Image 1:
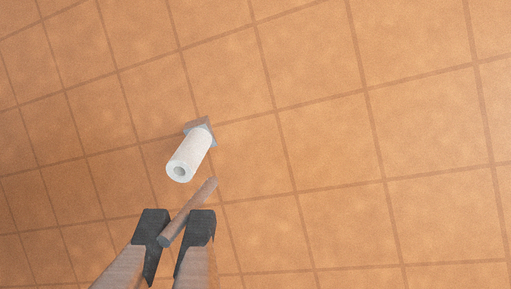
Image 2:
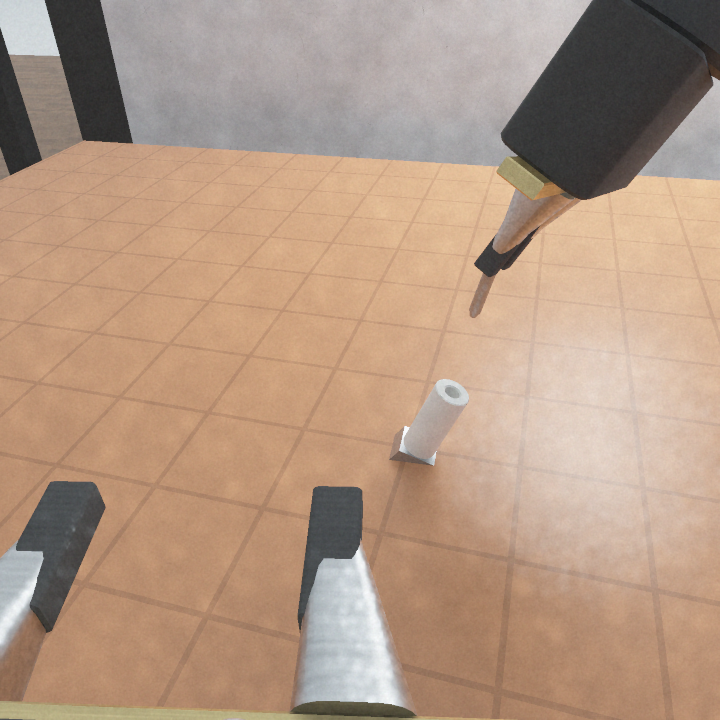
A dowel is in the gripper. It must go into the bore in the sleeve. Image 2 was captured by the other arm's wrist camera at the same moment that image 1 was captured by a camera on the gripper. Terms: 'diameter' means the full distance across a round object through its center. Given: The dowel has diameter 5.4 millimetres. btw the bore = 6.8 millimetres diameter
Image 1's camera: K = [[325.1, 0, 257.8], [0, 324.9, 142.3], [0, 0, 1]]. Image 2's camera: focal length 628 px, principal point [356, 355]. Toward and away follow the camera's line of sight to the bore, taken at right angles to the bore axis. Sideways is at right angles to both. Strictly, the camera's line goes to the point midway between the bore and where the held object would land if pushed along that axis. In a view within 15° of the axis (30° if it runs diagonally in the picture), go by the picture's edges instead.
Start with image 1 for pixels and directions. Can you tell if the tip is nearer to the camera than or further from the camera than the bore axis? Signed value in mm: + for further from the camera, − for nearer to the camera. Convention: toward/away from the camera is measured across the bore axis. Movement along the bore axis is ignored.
-26.2
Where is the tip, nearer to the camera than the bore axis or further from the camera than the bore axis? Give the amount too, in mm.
26.2 mm nearer
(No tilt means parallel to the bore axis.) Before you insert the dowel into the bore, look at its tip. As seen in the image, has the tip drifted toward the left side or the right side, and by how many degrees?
The right side, 10 degrees
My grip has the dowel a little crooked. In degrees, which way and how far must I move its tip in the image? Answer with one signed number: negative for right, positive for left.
10°
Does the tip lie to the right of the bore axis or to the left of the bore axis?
Right
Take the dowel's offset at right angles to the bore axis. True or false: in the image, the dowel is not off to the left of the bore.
True
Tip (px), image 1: [215, 178]
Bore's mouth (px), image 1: [178, 172]
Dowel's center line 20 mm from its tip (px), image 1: [194, 203]
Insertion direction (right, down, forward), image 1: [0.18, -0.53, 0.83]
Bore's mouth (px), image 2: [452, 391]
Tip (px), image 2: [472, 316]
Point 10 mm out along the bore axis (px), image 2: [463, 375]
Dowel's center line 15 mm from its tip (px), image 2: [483, 289]
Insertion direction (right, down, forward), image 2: [-0.34, 0.72, 0.60]
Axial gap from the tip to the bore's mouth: 19.6 mm
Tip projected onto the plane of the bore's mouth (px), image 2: [453, 348]
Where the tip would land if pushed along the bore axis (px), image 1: [226, 154]
